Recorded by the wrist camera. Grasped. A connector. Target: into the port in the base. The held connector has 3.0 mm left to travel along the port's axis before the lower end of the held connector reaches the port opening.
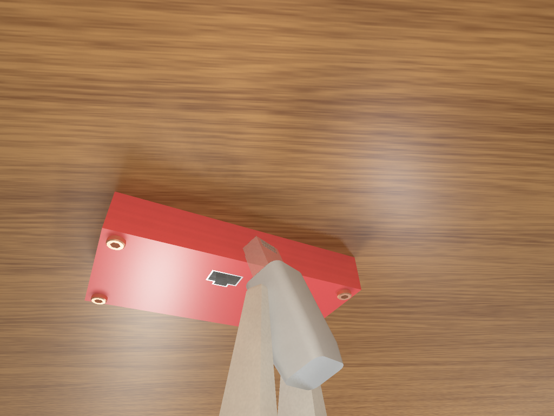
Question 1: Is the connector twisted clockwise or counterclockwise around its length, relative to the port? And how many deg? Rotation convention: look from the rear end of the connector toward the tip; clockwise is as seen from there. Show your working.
Across its tip, its midline runs from (251, 256) to (269, 240)
Matched to the port, that would run from (255, 257) to (264, 238)
So it's rolled about 24° clockwise
Answer: 24° clockwise
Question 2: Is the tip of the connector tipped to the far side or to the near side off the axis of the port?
Far side
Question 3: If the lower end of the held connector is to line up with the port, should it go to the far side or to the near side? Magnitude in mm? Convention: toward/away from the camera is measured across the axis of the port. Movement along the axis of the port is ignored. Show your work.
Tip at (260, 248), port at (224, 278)
Gap along the axis ≈ 3.0 mm
Pushed straight in, it lands at (260, 241)
Its miss has a component of 37.4 px to the near side
Scale that way ≈ 1.46 px/mm
Offset = 37.4 / 1.46 = 25.6 mm
Answer: 25.6 mm to the far side
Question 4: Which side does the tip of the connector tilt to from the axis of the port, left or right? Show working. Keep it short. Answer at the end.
Tip at (260, 248)
30 mm back along its center line: (290, 317)
If it were straight, that would be at (260, 330)
The difference has a component of 28.0 px right
At about 3.36 px/mm, that's 28.0 / 3.36 = 8.3 mm
Its rear end leans asin(8.3 / 30) = 16° that way, so its tip points left
Answer: Left
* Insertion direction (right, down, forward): [-0.04, -0.75, 0.66]
